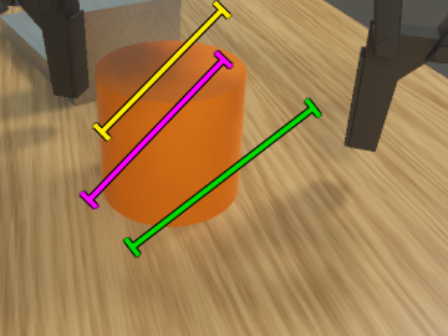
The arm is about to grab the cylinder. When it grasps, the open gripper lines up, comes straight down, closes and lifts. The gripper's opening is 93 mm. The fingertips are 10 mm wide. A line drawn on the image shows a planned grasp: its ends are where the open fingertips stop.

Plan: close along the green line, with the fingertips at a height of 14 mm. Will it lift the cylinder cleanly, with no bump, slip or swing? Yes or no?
No
